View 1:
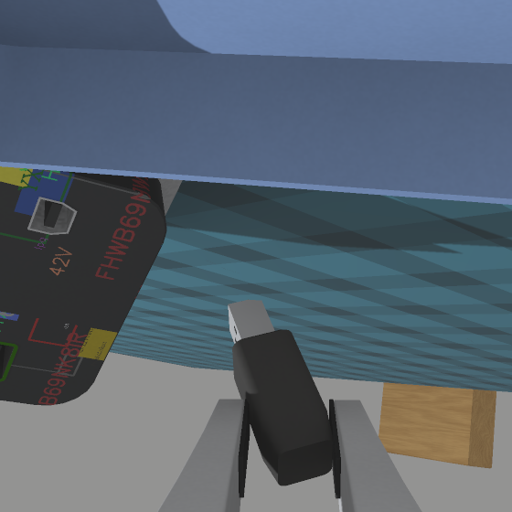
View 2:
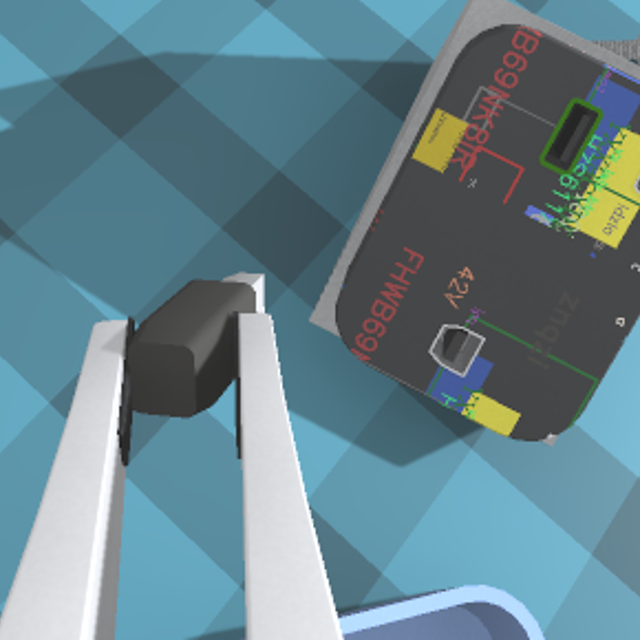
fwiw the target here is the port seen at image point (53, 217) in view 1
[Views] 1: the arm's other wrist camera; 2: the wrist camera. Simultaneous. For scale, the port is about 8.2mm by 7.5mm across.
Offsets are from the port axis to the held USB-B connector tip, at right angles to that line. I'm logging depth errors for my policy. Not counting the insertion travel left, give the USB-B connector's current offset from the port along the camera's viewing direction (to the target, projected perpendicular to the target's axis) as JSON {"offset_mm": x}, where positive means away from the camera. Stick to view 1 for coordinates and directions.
{"offset_mm": 15.2}
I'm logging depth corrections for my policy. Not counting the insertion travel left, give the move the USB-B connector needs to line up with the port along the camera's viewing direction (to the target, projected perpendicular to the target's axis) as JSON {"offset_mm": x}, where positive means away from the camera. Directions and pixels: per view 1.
{"offset_mm": -15.2}
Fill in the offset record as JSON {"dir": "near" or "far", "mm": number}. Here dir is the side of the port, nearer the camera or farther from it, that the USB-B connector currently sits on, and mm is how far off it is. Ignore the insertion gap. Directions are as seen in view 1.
{"dir": "far", "mm": 15.2}
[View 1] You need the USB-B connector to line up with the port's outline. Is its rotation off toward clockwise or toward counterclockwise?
It's off toward counterclockwise.
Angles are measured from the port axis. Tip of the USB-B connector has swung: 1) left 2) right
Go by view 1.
1
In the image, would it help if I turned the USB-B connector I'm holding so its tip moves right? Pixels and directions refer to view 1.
Yes
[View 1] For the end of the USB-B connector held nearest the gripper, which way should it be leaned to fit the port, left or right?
left
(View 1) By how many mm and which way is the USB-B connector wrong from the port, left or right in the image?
37.8 mm right
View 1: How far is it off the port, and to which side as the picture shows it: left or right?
37.8 mm to the right
